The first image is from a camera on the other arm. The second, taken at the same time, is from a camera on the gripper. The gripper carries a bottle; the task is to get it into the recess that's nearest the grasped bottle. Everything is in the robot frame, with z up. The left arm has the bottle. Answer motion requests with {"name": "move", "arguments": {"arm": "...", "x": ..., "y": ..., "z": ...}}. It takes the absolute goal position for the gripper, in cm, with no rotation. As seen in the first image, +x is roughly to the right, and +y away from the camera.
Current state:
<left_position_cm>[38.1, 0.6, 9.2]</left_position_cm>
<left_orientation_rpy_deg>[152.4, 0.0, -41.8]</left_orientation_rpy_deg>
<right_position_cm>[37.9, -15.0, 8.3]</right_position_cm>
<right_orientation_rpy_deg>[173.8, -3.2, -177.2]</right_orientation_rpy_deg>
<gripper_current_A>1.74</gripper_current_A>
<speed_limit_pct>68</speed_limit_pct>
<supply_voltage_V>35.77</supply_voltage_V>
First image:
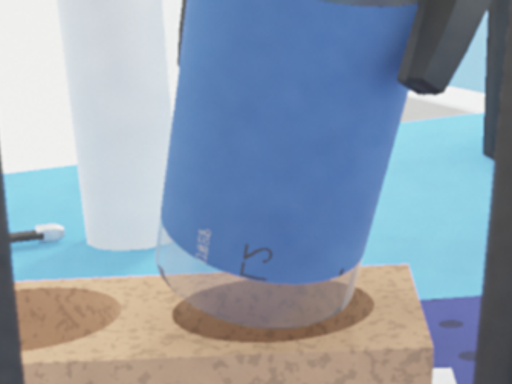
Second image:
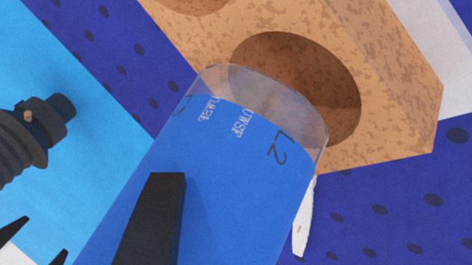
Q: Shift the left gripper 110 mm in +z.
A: {"name": "move", "arguments": {"arm": "left", "x": 38.1, "y": 0.6, "z": 20.2}}
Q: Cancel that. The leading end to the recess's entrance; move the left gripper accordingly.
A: {"name": "move", "arguments": {"arm": "left", "x": 38.5, "y": 1.0, "z": 8.4}}
